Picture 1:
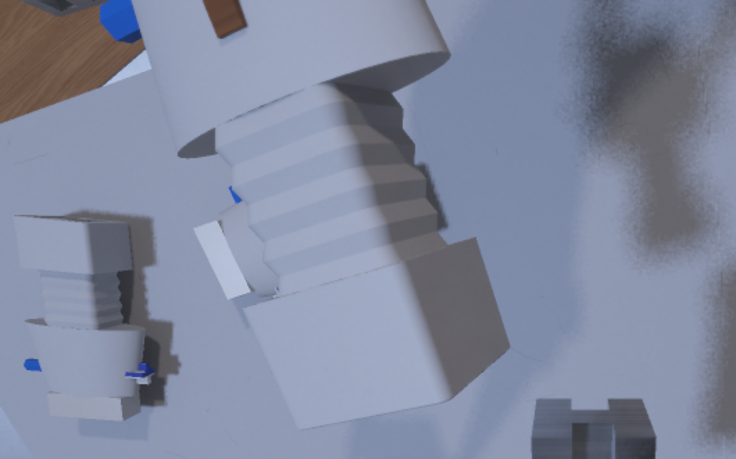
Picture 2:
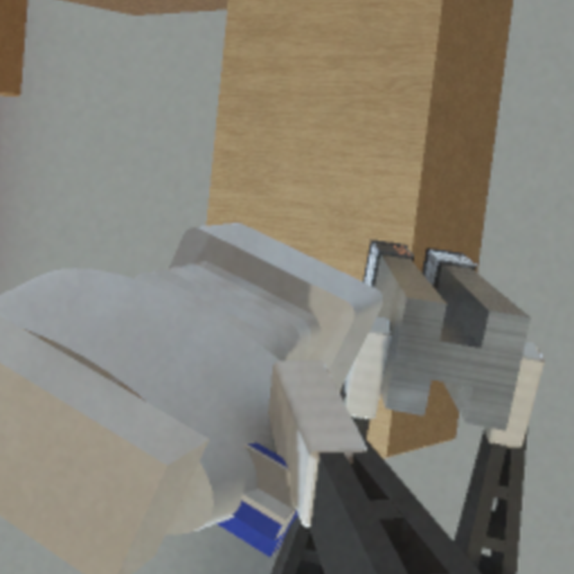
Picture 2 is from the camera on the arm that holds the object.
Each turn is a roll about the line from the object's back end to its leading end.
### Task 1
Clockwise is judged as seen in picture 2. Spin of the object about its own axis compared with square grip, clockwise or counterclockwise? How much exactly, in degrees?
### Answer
clockwise, 25°
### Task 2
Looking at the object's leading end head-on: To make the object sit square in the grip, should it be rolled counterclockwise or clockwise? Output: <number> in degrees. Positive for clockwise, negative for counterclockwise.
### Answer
25
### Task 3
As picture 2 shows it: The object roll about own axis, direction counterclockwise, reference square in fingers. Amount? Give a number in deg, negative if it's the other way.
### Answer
-25
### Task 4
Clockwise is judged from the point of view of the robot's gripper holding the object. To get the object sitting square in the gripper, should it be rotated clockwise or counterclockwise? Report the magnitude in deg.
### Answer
counterclockwise, 25°
